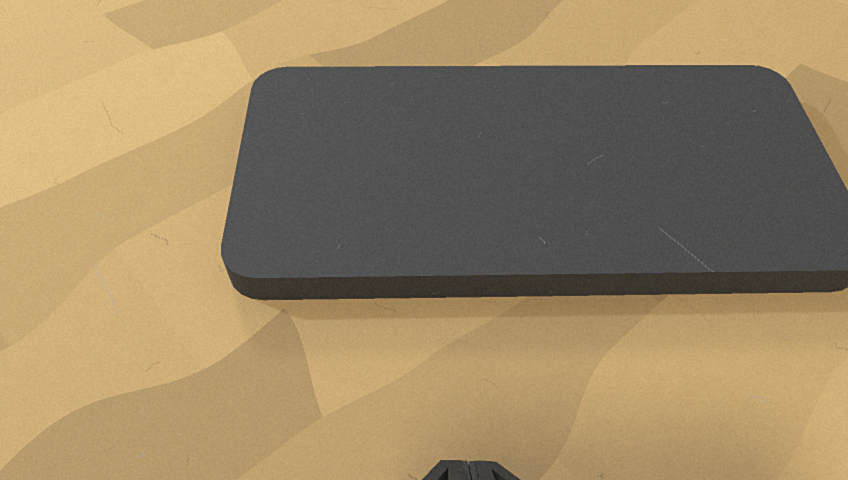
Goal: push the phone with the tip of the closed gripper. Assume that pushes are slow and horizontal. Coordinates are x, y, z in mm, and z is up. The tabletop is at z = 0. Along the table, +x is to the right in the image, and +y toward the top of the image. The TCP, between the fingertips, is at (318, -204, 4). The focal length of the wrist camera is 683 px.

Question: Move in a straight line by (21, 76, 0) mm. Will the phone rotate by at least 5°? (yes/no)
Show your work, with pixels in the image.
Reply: The push goes from (467, 477) to (534, 189).
In the image, it goes mostly up.
The center of mass is at (534, 168).
The push's line passes through the center of mass.
Pushing up, through the center of mass, slides it with almost no turn.
Answer: no

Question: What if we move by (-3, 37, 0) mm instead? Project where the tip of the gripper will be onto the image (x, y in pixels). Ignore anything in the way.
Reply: (448, 315)

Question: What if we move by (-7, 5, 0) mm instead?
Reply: (431, 452)
